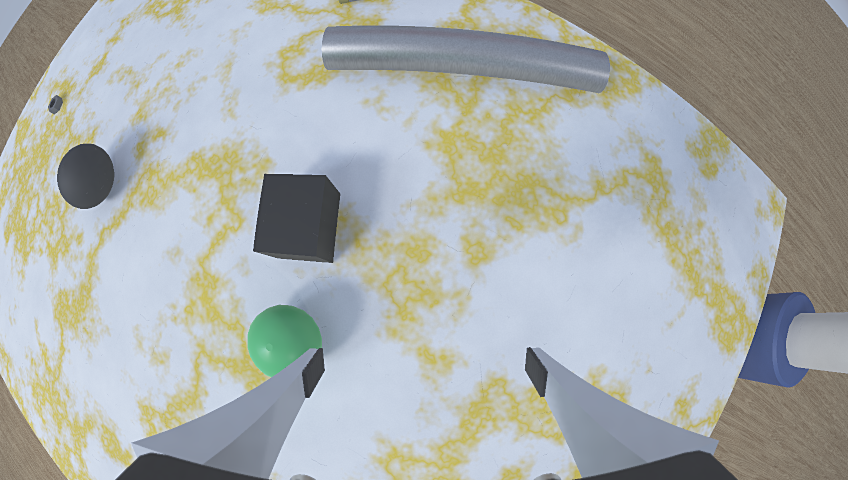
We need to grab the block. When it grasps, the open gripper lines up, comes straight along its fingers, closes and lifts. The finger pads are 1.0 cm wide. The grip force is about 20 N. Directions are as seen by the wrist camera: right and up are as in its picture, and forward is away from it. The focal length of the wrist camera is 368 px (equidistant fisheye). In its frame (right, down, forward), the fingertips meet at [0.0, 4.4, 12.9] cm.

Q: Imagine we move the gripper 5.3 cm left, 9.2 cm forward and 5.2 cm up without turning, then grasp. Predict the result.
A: A finger hits the block on the way in.

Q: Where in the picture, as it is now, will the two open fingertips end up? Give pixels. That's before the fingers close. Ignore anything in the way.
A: [281, 227] and [399, 226]

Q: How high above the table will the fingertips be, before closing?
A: 1.9 cm

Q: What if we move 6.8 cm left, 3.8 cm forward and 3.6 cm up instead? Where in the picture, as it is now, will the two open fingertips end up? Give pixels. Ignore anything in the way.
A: [215, 255] and [357, 256]

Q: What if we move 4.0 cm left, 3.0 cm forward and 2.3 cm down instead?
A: [264, 378] and [418, 386]
